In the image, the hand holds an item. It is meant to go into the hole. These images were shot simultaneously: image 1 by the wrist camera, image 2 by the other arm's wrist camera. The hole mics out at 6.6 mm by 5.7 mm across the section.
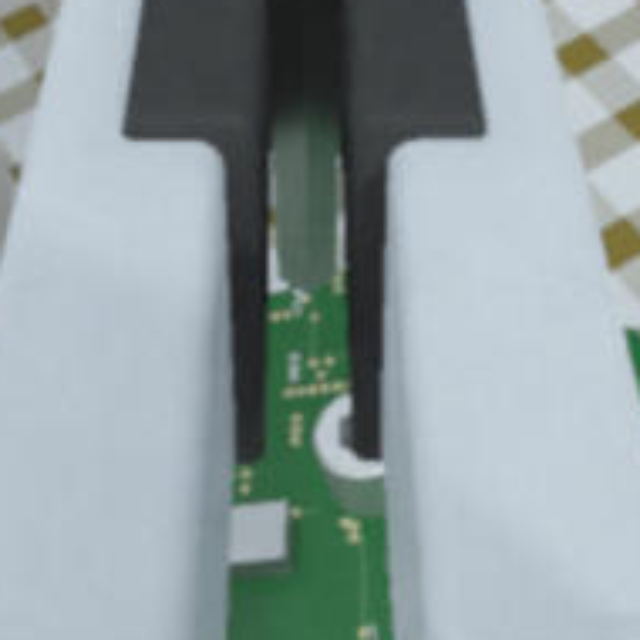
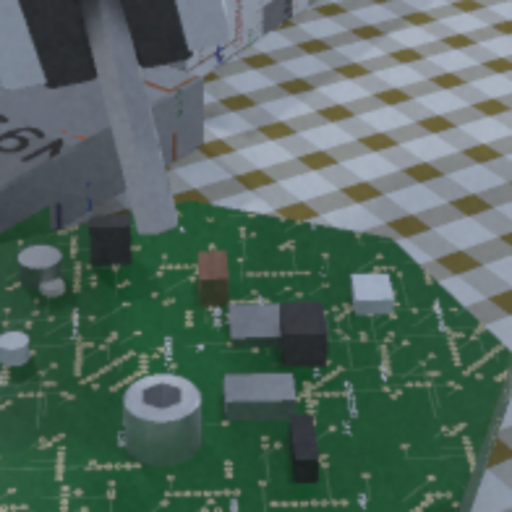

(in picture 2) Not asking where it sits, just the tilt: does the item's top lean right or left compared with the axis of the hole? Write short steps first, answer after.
Tip at [158, 227]
30 mm back along its center line: [106, 19]
If it were straight, that would be at [154, 26]
The difference has a component of 48.5 px left
At about 7.76 px/mm, that's 48.5 / 7.76 = 6.2 mm
Its top leans asin(6.2 / 30) = 12° that way, so its tip points right
Answer: left
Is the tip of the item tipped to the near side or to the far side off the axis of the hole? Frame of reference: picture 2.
near side
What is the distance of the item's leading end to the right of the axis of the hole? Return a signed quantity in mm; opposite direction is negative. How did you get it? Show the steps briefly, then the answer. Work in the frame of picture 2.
Tip at [158, 227], hole at [162, 395]
Gap along the axis ≈ 28.7 mm
Pushed straight in, it lands at [162, 395]
Its miss has a component of 0.0 px right
Scale that way ≈ 6.85 px/mm
Offset = 0.0 / 6.85 = 0.0 mm
Answer: 0.0
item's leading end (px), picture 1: [307, 265]
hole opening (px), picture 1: [364, 430]
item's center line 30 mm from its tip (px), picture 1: [305, 80]
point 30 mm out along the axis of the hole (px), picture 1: [304, 257]
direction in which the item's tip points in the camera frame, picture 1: [-0.06, 0.51, 0.86]
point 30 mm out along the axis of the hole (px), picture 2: [158, 219]
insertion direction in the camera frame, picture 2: [-0.01, 0.85, 0.52]
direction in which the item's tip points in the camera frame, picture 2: [0.21, 0.91, 0.37]
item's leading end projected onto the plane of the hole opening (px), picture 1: [364, 429]
